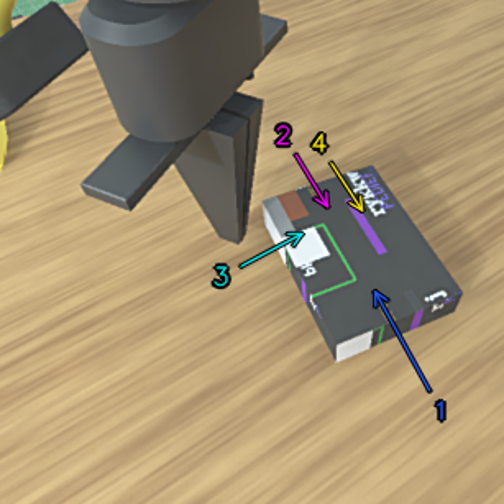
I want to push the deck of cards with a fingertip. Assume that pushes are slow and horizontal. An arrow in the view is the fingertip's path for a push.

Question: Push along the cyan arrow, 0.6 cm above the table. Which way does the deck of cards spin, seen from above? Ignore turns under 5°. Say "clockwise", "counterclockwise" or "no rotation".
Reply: clockwise
